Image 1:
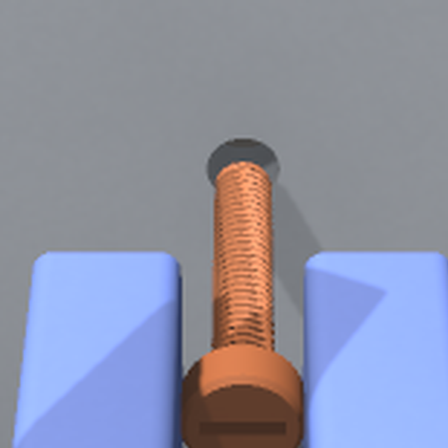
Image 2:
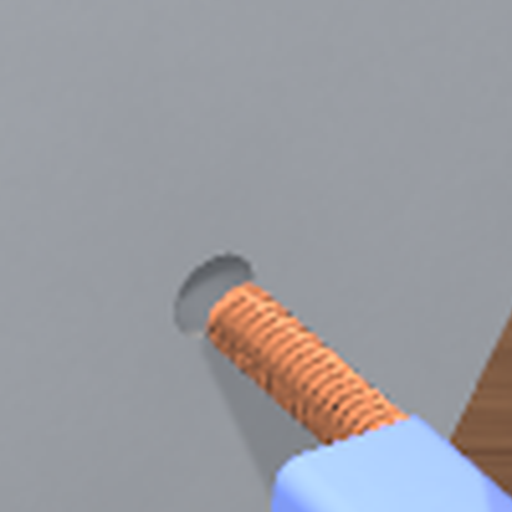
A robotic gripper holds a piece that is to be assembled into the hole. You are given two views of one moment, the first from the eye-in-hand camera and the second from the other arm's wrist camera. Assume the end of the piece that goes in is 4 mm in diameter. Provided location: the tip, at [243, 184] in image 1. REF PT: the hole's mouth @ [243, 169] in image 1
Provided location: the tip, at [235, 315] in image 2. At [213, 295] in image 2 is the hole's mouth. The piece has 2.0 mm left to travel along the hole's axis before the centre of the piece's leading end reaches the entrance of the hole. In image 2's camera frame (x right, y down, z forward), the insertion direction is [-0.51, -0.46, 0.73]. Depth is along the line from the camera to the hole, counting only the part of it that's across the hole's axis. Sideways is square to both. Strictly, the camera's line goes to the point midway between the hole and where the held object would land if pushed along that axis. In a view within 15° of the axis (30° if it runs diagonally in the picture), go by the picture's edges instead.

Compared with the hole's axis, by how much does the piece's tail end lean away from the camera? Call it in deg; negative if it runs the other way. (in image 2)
0
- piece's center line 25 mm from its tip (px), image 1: [242, 409]
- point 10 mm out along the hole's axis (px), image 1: [243, 251]
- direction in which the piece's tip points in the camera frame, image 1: [0.00, -0.57, 0.82]
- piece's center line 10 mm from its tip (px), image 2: [348, 416]
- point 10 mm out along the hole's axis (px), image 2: [325, 395]
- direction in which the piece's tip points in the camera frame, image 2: [-0.51, -0.46, 0.72]
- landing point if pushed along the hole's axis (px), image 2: [213, 295]
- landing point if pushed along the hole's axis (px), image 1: [243, 168]
